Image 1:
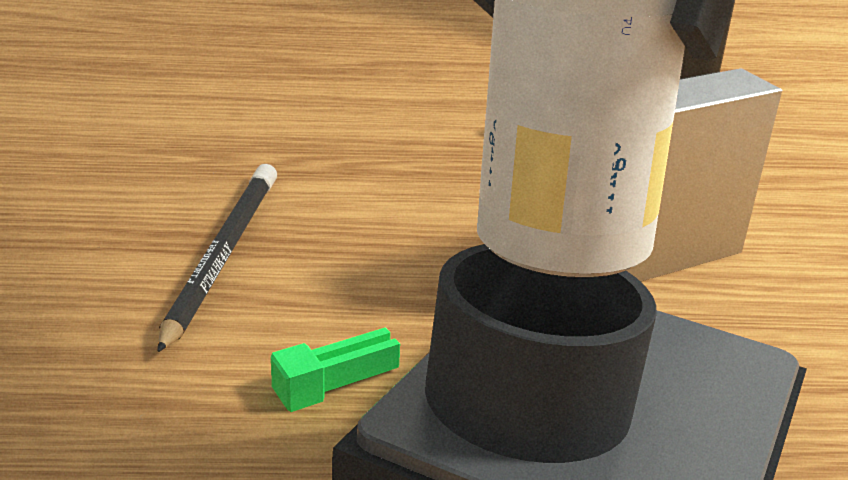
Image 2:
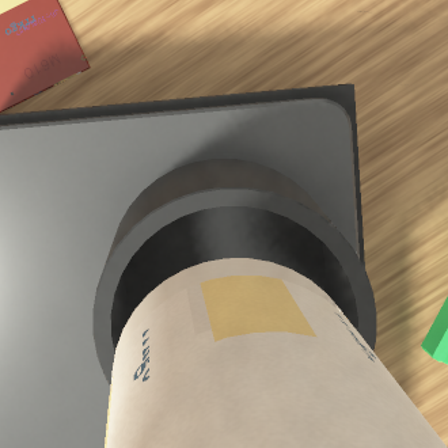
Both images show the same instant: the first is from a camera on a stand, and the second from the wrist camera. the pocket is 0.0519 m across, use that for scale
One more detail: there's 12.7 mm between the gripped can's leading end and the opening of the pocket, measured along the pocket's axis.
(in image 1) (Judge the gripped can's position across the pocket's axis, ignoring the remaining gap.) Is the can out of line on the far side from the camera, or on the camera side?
On the far side from the camera, 4.0 mm.
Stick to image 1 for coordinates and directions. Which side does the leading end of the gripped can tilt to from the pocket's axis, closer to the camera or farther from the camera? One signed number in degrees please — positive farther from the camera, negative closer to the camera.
0
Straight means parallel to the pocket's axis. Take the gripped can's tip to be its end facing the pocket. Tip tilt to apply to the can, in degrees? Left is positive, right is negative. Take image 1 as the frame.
+3°
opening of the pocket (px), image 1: (547, 287)
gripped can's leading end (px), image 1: (563, 241)
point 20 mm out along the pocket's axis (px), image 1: (559, 221)
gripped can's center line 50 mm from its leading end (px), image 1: (584, 61)
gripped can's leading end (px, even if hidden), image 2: (235, 374)
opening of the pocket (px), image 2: (233, 326)
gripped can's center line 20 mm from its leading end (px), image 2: (251, 429)
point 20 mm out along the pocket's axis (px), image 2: (241, 370)
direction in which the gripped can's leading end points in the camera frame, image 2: [0.00, -0.10, 0.99]
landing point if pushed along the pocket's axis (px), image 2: (230, 346)
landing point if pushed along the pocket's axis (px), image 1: (555, 282)
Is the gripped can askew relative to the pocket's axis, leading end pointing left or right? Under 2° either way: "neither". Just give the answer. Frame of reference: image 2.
left
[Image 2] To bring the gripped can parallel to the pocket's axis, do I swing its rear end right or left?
left
